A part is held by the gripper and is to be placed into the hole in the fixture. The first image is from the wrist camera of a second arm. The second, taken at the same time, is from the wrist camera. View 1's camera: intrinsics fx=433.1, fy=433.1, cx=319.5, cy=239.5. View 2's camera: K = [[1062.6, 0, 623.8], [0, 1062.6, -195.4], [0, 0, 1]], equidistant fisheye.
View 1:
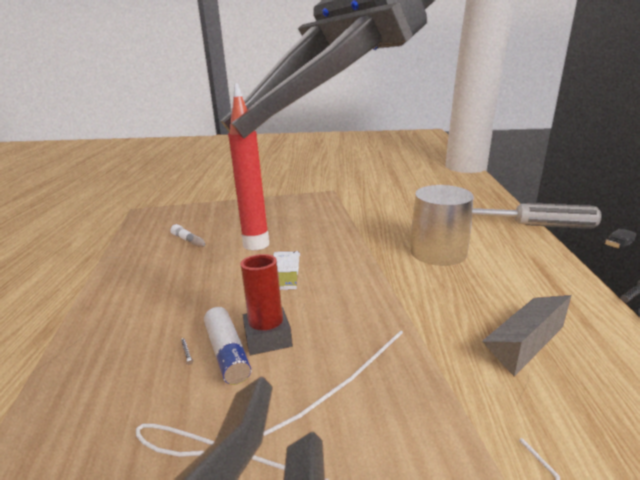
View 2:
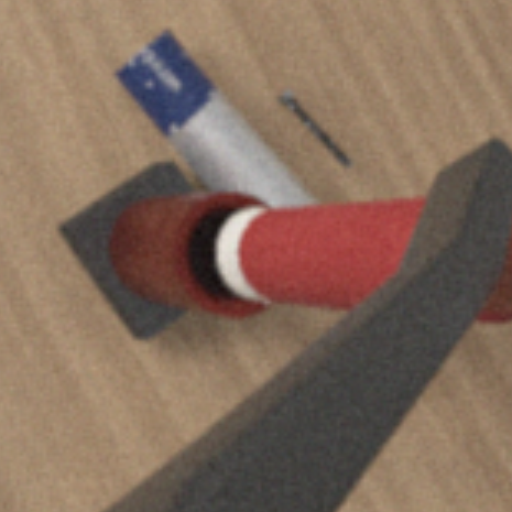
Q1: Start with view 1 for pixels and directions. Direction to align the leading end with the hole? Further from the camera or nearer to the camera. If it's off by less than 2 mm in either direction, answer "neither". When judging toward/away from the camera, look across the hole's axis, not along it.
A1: neither
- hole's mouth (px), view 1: (258,261)
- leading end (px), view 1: (256,246)
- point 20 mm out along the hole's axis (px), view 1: (255,234)
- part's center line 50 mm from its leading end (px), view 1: (247,172)
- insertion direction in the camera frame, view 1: [0.06, 0.93, 0.38]
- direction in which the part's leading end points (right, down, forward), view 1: [0.06, 0.93, 0.37]
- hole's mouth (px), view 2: (234,254)
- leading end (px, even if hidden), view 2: (259,254)
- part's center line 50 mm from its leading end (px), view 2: (397,257)
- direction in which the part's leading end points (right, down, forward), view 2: [-0.67, 0.34, 0.66]
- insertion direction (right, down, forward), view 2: [-0.67, 0.34, 0.66]
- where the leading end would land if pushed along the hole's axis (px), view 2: (236,253)
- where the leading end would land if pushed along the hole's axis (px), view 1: (258,261)
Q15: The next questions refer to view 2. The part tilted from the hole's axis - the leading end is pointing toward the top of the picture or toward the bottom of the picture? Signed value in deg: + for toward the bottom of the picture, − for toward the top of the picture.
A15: 0
